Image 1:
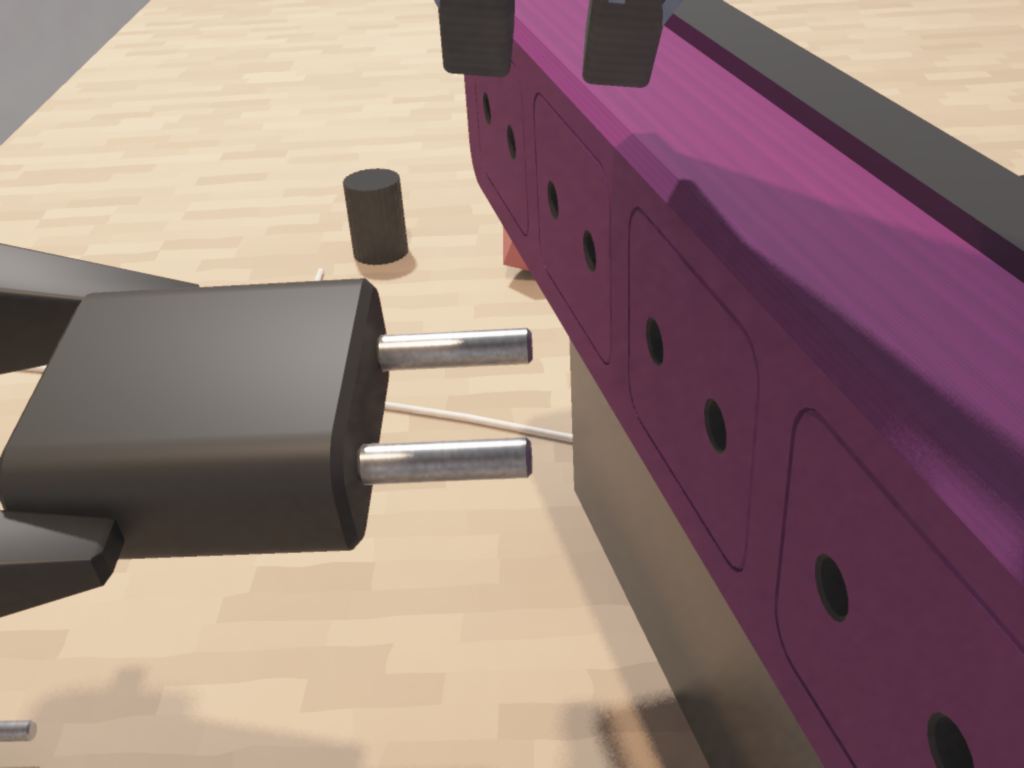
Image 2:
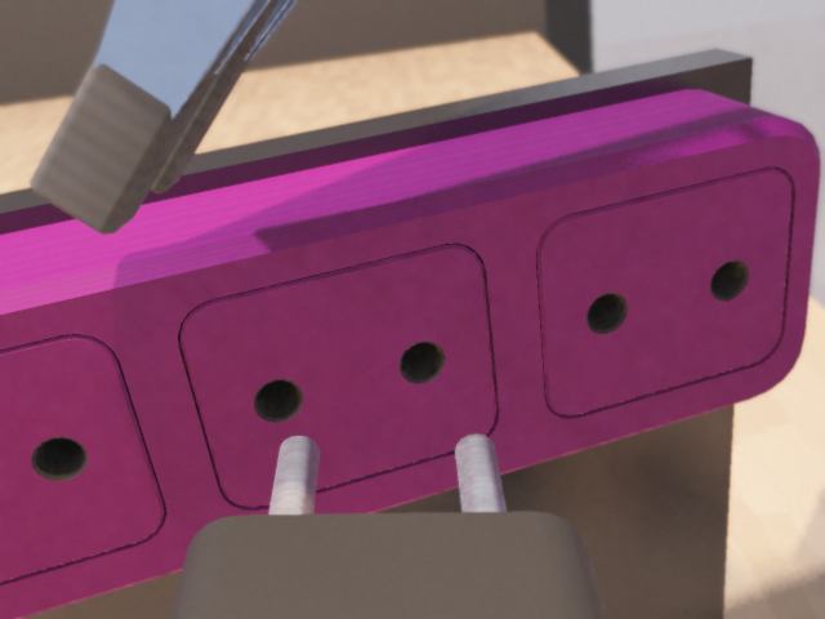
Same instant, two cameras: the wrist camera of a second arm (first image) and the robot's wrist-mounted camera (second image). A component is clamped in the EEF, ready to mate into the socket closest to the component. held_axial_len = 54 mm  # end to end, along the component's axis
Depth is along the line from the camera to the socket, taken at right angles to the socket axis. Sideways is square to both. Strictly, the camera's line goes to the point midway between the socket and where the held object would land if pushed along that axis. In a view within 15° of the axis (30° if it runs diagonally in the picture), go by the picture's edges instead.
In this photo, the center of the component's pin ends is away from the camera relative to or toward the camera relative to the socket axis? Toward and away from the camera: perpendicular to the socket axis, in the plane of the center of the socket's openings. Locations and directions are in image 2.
toward

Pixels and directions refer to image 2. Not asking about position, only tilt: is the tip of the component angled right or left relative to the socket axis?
right

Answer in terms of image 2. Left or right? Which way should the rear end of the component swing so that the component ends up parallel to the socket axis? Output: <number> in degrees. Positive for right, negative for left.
15

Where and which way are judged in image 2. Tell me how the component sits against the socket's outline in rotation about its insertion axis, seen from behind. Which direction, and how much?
Clockwise, 7 degrees

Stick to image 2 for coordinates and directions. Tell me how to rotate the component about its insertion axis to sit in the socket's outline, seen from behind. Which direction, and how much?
Counterclockwise, 7 degrees
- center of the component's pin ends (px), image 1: (531, 398)
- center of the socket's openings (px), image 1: (683, 381)
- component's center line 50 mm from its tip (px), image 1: (99, 418)
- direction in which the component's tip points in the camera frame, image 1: [1.00, -0.05, -0.06]
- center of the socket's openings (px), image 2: (351, 381)
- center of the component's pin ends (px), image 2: (387, 448)
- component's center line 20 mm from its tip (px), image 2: (388, 585)
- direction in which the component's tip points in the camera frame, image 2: [-0.03, -0.48, 0.88]
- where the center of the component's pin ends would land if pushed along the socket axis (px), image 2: (349, 371)
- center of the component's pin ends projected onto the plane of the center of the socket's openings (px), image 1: (683, 370)

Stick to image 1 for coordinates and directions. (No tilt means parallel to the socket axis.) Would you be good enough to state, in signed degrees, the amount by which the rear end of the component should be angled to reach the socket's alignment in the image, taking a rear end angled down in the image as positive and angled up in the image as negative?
+8°

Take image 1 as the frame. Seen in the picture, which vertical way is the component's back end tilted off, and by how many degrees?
Up, 8°
